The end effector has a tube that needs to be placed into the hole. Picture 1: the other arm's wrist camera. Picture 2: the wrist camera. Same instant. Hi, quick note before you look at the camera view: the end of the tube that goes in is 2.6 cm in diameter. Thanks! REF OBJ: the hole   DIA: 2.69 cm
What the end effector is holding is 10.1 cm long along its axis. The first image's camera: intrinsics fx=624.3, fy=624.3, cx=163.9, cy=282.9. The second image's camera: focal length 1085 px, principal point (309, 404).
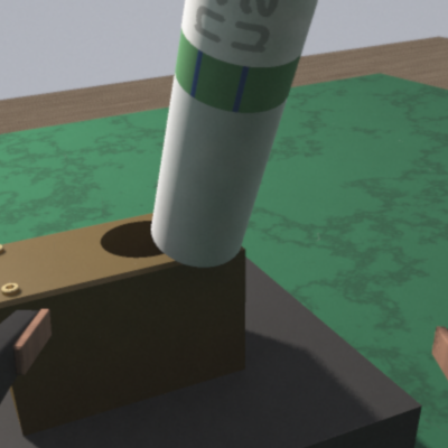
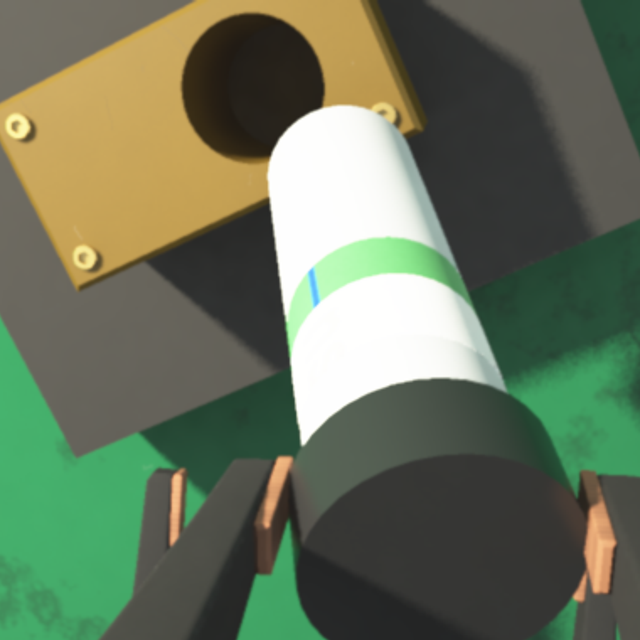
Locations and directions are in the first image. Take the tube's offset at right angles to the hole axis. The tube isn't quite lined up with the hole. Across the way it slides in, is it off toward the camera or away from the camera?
toward
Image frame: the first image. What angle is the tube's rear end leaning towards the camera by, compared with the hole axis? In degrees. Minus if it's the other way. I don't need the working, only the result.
20
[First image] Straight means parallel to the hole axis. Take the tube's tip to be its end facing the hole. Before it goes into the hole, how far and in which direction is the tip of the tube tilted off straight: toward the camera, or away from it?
20° away from the camera
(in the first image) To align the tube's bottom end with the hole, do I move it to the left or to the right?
left
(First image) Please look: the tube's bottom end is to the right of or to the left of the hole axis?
right
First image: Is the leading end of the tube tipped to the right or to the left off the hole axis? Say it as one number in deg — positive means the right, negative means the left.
-10
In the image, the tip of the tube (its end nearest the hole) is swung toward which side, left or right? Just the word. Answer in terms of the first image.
left
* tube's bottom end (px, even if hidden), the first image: (196, 235)
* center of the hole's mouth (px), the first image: (143, 238)
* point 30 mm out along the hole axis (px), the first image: (135, 144)
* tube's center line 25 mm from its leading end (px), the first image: (212, 166)
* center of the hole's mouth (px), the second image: (252, 89)
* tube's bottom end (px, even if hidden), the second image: (340, 174)
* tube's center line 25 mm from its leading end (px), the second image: (357, 238)
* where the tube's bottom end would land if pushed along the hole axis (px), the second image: (344, 170)
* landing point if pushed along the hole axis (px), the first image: (197, 258)
